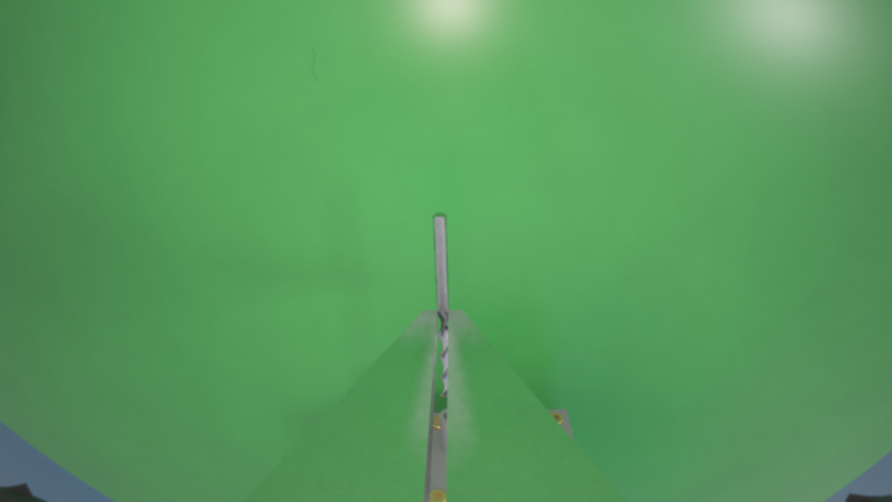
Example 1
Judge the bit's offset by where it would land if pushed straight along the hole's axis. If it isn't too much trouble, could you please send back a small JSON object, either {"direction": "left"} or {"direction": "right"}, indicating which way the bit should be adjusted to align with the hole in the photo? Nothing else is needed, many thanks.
{"direction": "right"}
